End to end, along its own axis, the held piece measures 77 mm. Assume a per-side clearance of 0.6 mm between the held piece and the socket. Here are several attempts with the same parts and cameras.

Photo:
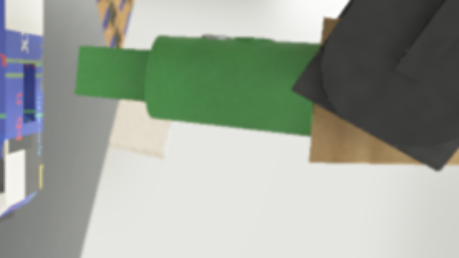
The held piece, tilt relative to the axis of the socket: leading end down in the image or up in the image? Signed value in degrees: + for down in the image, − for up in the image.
-4.8
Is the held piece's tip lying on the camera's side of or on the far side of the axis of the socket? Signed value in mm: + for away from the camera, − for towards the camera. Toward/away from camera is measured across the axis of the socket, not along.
10.2
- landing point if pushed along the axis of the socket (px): (48,70)
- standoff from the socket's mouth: 5.8 mm

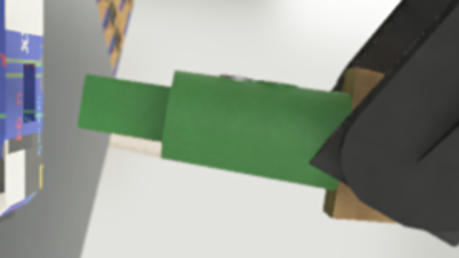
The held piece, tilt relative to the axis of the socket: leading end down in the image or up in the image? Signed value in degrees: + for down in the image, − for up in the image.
-8.4
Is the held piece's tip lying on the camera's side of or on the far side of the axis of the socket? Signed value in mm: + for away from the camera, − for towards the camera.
1.0
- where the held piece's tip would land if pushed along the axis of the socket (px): (31,99)
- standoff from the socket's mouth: 8.3 mm

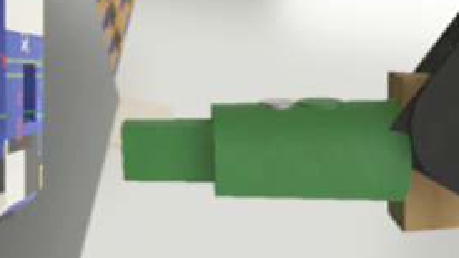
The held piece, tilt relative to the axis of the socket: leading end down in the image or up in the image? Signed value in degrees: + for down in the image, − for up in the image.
2.6
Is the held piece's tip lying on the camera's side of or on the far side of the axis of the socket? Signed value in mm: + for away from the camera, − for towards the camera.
1.0
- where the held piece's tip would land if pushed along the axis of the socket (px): (30,145)
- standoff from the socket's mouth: 14.3 mm
